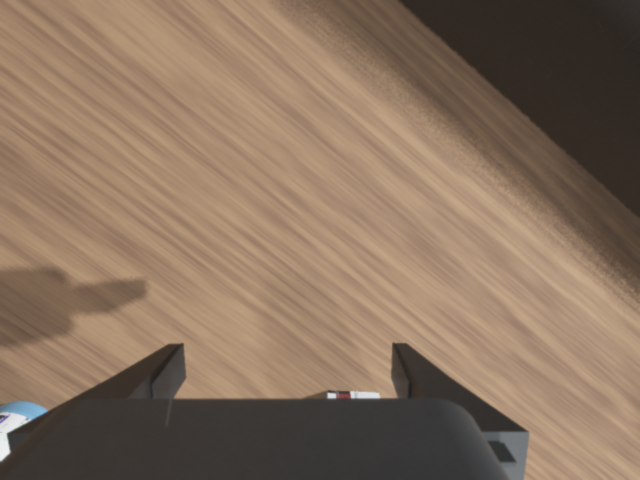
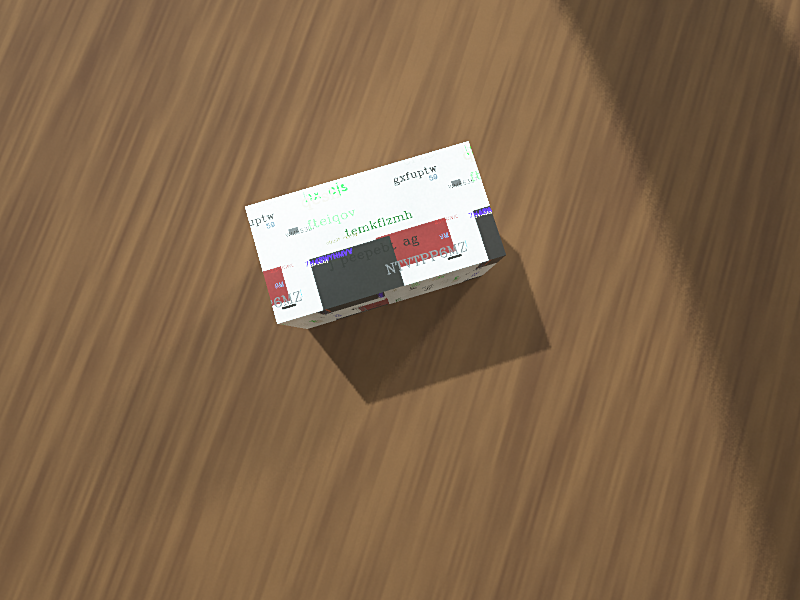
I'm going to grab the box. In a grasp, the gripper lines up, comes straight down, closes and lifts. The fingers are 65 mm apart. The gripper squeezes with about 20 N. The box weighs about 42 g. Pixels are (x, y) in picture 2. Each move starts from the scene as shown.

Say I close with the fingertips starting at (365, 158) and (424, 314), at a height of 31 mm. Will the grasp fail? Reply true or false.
false

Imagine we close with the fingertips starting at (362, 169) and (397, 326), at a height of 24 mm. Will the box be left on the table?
No.

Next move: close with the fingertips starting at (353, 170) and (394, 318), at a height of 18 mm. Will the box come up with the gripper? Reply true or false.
true

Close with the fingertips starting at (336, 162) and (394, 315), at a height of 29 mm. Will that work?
Yes.

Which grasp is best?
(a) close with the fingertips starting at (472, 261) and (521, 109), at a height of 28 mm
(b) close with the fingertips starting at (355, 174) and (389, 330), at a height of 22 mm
(b)

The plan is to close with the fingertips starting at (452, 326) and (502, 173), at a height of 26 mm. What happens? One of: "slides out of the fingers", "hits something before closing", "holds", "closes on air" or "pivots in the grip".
slides out of the fingers

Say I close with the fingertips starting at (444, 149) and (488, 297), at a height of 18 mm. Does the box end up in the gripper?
Yes.
